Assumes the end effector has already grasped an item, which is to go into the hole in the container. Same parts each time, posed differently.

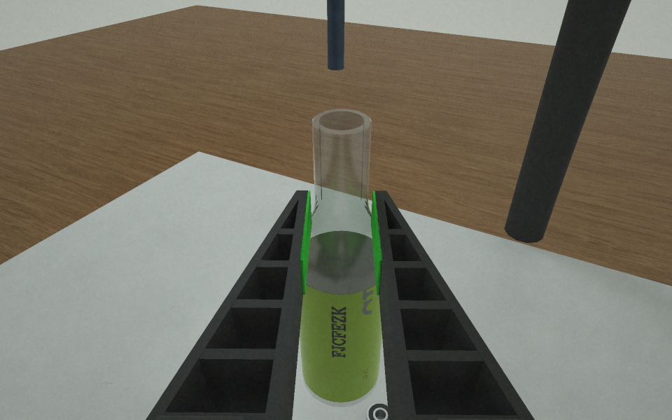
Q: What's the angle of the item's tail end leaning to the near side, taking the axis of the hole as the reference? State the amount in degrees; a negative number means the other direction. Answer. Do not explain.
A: 0

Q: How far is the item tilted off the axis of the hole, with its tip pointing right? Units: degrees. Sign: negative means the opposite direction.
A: 0

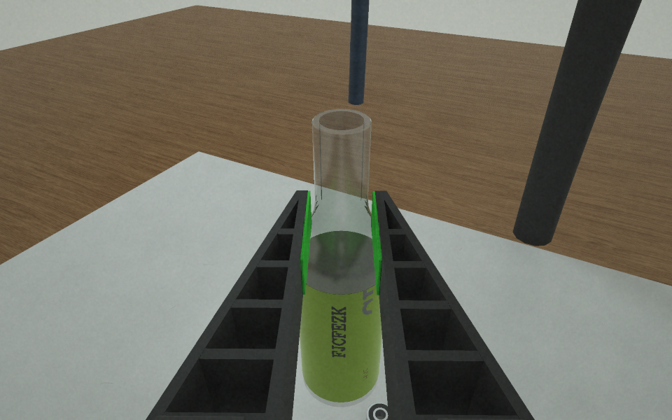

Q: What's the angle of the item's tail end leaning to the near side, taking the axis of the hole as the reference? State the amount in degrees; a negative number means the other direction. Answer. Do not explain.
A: 2

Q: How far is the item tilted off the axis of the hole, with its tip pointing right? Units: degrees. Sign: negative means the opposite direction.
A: -1

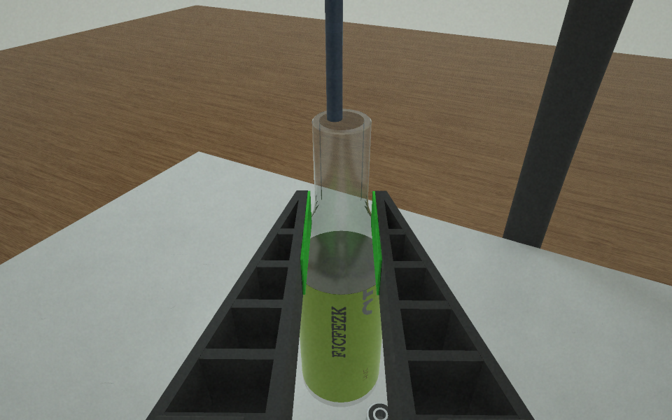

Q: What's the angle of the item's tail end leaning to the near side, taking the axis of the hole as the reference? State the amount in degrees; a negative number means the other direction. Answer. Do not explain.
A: 0

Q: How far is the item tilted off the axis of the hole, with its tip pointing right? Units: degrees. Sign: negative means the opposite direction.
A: 0

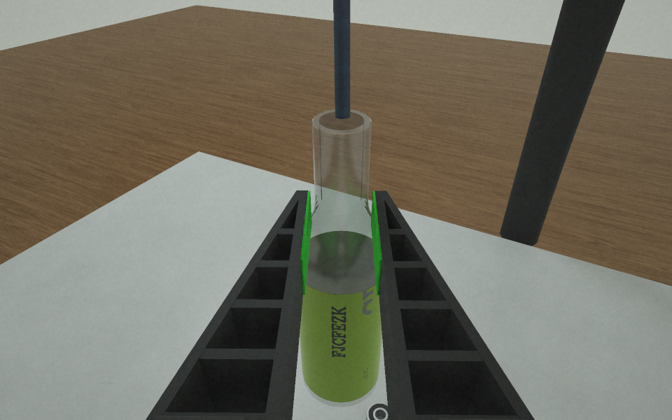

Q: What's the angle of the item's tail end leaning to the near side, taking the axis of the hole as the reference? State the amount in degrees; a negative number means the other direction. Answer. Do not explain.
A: -9

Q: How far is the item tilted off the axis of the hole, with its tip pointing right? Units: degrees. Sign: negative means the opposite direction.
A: 1

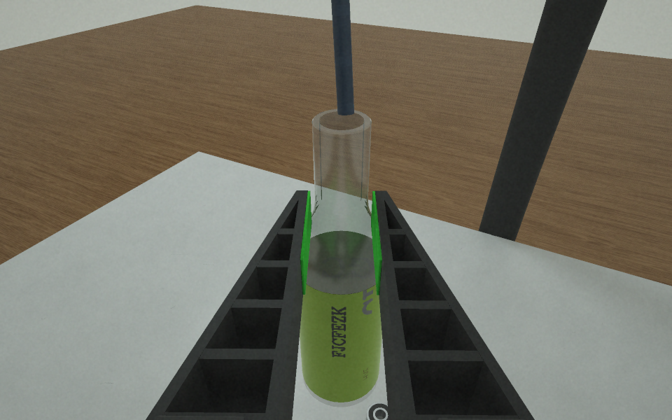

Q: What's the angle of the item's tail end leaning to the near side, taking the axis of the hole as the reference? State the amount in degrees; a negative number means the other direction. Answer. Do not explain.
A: -10

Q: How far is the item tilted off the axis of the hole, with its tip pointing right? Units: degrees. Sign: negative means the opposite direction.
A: 3

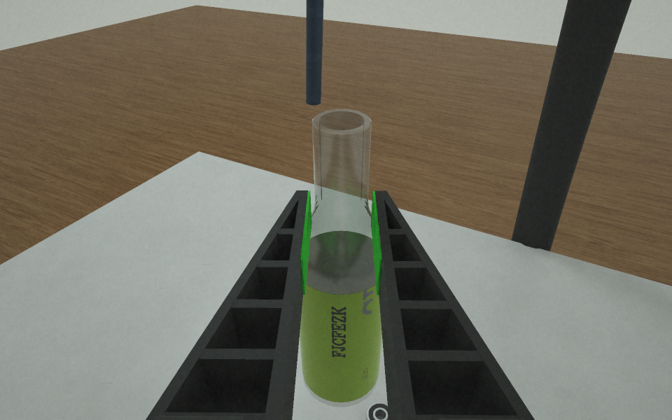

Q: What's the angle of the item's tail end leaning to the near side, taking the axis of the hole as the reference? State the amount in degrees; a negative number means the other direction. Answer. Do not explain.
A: 3

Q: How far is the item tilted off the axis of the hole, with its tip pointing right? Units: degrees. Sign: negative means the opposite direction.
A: -3

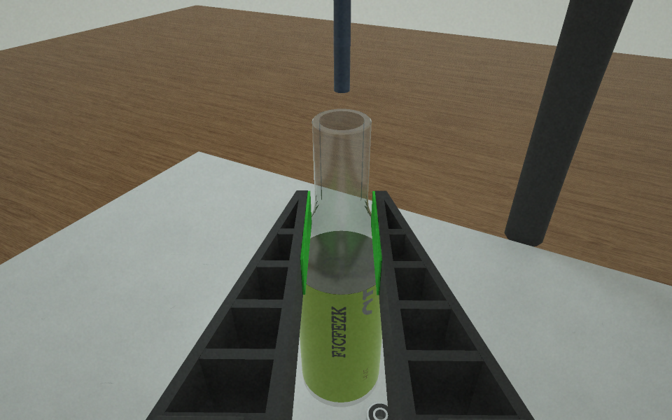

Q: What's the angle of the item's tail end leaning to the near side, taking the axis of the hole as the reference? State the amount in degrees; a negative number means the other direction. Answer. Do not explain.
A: 0

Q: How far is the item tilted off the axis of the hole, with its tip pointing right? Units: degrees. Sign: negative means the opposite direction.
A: 0

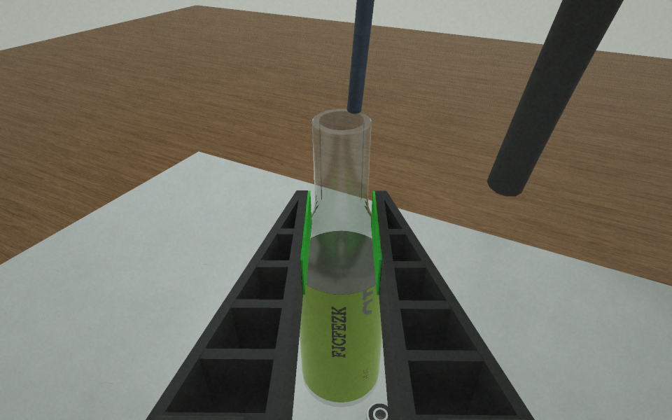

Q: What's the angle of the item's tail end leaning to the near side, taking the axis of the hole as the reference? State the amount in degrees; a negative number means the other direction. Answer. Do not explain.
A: 10

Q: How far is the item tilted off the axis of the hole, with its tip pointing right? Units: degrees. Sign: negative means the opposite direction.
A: -4
